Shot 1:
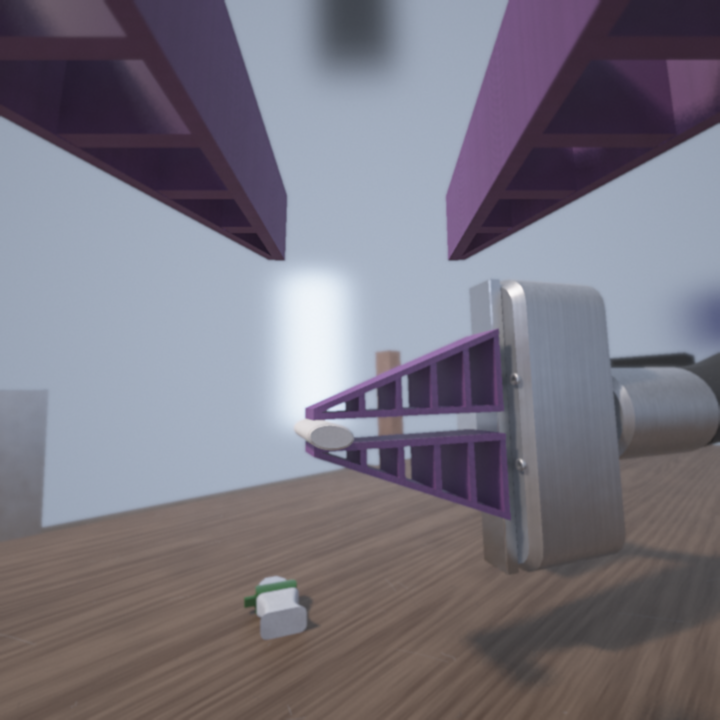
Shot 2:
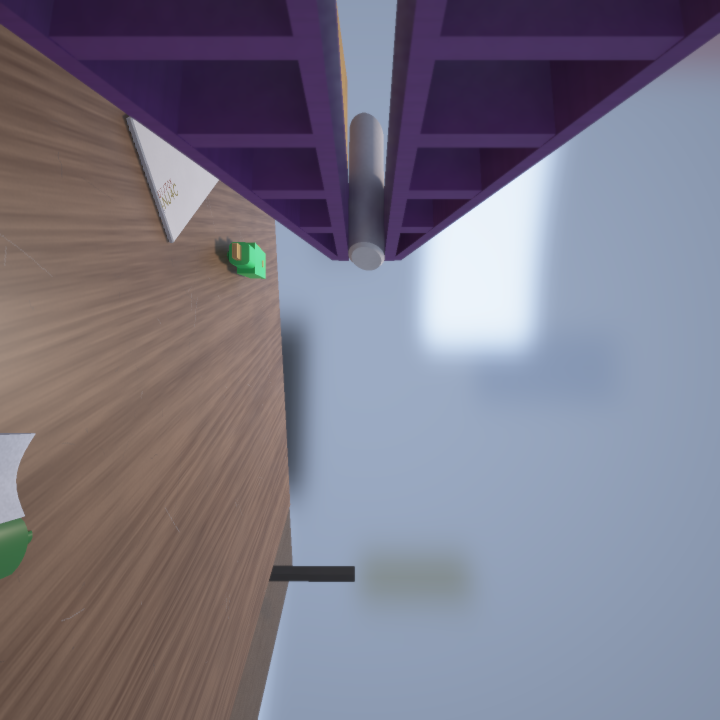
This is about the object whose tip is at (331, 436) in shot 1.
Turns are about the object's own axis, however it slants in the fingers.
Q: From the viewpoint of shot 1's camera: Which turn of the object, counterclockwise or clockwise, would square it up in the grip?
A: Counterclockwise

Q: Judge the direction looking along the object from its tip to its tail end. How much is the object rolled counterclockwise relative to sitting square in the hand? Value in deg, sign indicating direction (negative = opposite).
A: -7

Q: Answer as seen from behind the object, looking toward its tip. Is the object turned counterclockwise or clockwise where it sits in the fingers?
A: Counterclockwise
